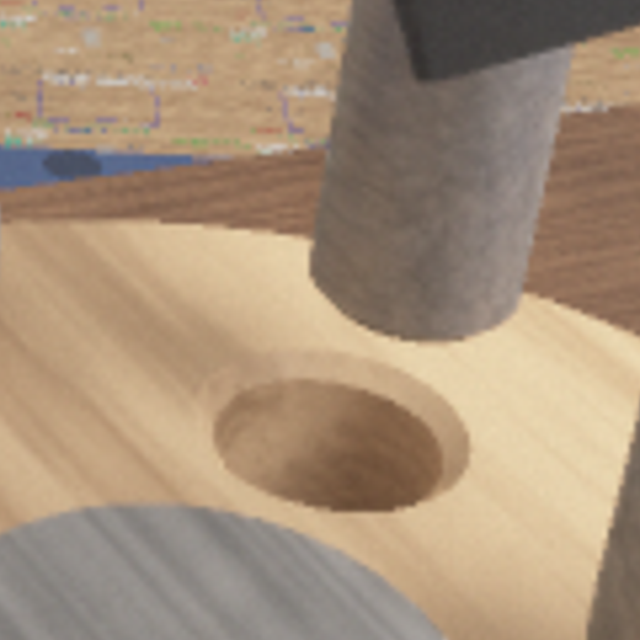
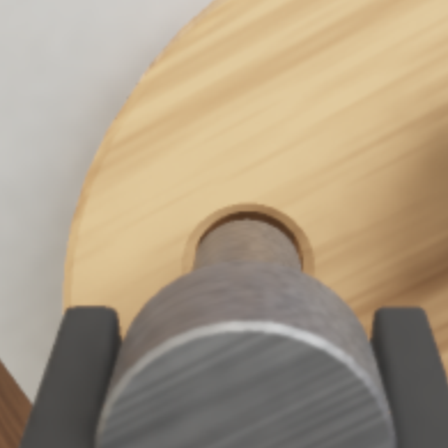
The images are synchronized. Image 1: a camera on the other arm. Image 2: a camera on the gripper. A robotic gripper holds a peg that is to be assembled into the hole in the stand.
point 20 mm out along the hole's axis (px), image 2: [248, 326]
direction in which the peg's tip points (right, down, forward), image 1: [-0.07, 0.86, 0.50]
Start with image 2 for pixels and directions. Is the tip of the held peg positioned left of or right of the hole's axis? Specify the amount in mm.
0 mm
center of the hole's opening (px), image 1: [331, 426]
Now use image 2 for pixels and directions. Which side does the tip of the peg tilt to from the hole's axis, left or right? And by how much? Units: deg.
0°
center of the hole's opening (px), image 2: [248, 267]
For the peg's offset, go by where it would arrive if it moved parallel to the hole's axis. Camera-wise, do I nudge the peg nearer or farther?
farther
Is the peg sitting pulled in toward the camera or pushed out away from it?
Pulled in toward the camera, 4 mm.
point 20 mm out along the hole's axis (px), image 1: [378, 155]
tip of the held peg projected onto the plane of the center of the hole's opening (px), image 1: [385, 428]
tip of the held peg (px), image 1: [410, 295]
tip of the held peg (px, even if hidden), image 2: [246, 268]
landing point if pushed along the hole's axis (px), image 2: [246, 242]
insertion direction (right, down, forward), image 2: [-0.04, -0.39, 0.92]
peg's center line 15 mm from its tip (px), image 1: [451, 82]
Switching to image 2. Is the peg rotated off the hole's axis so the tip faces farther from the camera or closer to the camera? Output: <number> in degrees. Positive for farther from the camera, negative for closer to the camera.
0
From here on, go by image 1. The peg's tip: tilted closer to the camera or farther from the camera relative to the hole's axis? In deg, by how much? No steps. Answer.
0°
